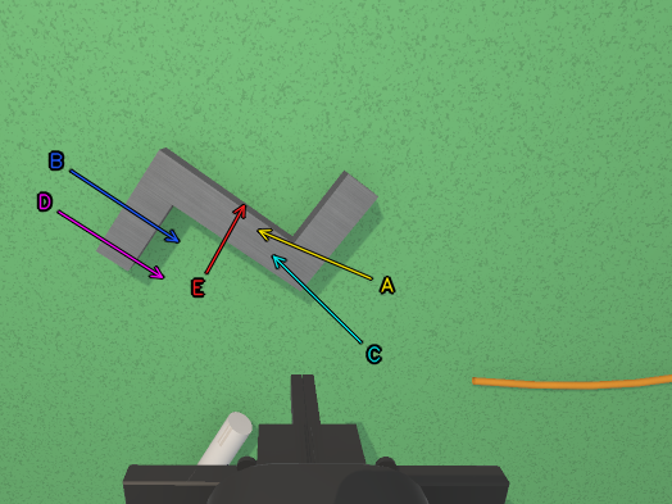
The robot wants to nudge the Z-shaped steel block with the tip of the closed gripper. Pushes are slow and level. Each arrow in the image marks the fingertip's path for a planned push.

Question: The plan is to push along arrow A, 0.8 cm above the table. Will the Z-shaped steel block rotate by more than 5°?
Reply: No

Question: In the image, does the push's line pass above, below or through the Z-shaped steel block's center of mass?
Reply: Through it

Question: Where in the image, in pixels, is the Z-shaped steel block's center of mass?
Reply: [235, 221]

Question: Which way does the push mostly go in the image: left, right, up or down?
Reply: left

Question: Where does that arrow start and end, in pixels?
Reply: From [371, 278] to [259, 230]
